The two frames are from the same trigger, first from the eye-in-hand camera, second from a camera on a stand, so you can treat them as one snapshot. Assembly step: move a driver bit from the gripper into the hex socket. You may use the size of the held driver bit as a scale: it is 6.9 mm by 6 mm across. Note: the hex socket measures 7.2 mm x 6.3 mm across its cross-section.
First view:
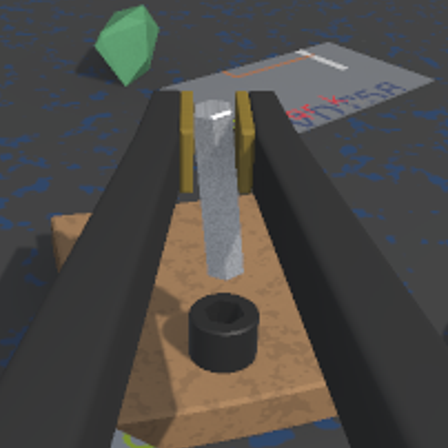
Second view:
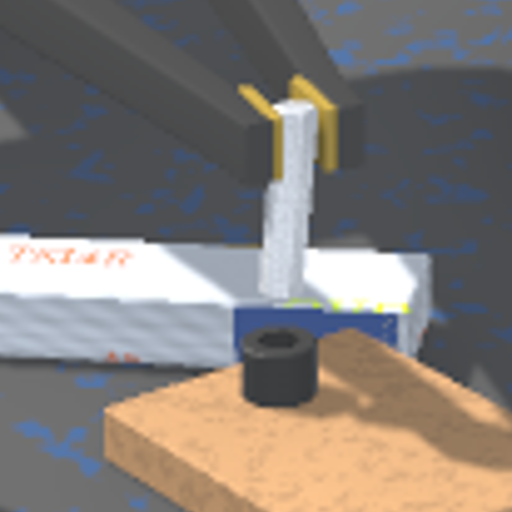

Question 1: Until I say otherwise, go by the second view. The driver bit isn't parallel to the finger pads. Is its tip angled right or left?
left
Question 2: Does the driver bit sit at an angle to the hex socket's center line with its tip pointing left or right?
left
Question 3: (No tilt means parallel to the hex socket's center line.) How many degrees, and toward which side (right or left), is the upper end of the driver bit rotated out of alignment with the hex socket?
4.9° to the right
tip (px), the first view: [225, 270]
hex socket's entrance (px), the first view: [224, 311]
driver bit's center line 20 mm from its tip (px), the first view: [217, 169]
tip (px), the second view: [280, 293]
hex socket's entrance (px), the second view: [278, 340]
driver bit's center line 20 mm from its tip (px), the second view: [290, 174]
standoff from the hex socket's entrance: 8.5 mm
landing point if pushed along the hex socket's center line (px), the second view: [280, 342]
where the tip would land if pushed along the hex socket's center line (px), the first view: [223, 308]
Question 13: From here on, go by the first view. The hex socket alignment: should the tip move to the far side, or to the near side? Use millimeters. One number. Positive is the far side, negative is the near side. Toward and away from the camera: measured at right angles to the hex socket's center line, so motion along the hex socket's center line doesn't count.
-0.9
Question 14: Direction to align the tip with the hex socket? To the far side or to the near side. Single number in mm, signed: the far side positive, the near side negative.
-0.9
